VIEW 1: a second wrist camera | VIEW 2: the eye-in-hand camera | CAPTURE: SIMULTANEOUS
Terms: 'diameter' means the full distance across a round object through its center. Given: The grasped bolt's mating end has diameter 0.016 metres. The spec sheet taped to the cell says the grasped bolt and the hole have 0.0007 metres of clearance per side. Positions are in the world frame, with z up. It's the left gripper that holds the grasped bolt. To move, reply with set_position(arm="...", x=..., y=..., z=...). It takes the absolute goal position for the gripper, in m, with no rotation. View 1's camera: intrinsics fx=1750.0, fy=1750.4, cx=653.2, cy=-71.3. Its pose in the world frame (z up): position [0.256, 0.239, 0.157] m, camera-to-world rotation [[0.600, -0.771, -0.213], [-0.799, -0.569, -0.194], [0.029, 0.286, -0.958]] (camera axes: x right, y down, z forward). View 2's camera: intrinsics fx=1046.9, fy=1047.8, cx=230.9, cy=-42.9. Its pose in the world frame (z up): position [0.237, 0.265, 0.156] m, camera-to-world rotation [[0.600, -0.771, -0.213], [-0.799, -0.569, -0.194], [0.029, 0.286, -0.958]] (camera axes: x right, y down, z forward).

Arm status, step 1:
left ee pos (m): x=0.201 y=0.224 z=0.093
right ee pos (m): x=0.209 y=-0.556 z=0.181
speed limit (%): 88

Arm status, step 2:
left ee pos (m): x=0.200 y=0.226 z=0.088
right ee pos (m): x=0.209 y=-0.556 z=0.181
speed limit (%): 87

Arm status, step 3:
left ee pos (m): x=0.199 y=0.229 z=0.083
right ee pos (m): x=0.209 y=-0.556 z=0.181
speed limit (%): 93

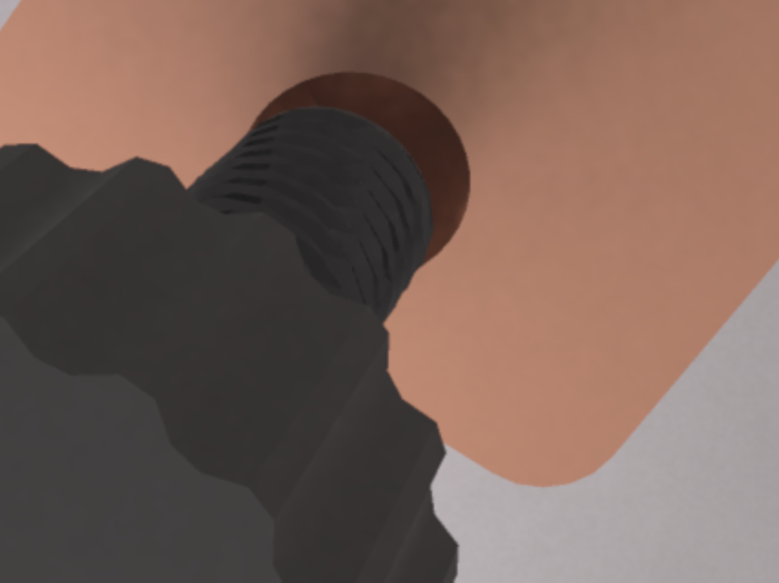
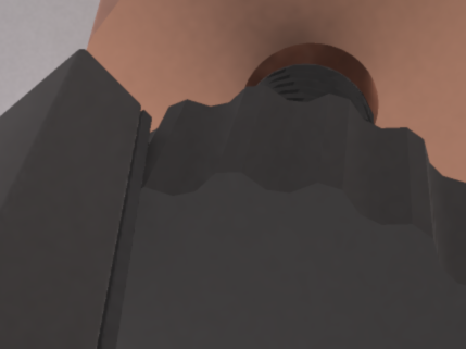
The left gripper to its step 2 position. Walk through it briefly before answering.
Now at x=0.199 y=0.229 z=0.083
Move by x=0.001 y=-0.003 z=0.005
x: 0.199 + 0.001 = 0.200
y: 0.229 - 0.003 = 0.226
z: 0.083 + 0.005 = 0.088
Answer: set_position(arm="left", x=0.200, y=0.226, z=0.088)
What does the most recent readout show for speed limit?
93%
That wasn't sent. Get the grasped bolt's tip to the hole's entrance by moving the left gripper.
set_position(arm="left", x=0.199, y=0.228, z=0.076)
